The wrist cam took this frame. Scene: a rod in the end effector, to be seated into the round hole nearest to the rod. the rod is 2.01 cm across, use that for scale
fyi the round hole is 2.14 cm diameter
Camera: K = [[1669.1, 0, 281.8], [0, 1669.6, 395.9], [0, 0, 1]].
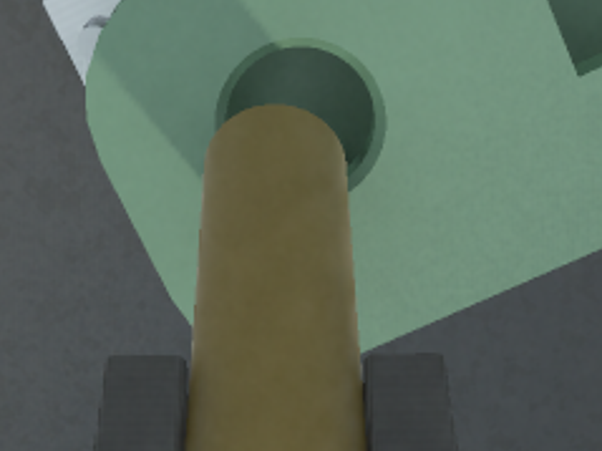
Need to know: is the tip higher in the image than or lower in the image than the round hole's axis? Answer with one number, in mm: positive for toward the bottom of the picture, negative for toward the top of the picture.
+6
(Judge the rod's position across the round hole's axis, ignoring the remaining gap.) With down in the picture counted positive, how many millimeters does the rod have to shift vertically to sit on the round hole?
-6 mm
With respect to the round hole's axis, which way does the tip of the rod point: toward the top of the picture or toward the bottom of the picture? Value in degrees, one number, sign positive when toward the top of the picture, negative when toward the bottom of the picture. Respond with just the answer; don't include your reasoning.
+15.0
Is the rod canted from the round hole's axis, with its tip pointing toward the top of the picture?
Yes
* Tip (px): [275, 168]
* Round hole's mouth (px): [300, 123]
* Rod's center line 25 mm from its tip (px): [275, 262]
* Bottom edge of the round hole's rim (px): [300, 197]
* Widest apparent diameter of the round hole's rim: 150 px
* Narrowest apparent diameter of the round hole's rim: 148 px
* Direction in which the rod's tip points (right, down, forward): [0.00, -0.60, 0.80]
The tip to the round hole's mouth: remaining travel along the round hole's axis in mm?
Hard to tell when looking along the axis: roughly 0 to 19 mm. A look from the side would settle it.
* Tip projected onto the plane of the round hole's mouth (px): [275, 164]
